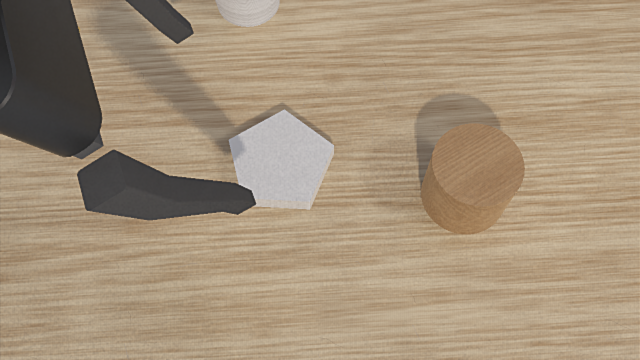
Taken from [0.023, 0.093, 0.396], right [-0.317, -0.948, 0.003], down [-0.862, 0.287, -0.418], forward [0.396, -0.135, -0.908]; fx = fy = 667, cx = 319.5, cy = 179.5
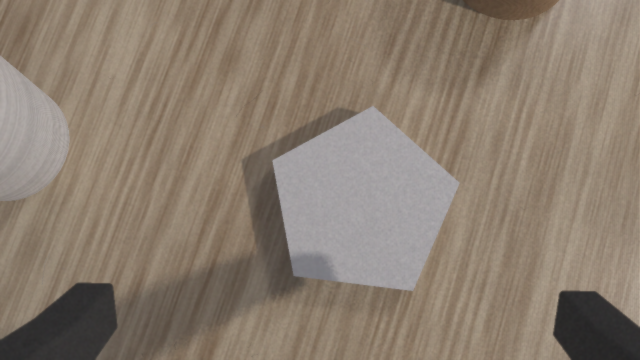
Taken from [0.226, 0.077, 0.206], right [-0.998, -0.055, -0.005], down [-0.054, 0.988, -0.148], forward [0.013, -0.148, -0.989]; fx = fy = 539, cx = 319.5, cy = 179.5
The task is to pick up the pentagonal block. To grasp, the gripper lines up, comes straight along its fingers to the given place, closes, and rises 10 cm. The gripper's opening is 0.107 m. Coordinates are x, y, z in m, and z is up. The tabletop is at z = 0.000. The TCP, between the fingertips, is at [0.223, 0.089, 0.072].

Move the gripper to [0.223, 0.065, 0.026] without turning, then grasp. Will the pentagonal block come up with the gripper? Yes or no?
No

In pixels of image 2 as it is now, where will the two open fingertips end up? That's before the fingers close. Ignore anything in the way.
[174, 221] and [494, 226]
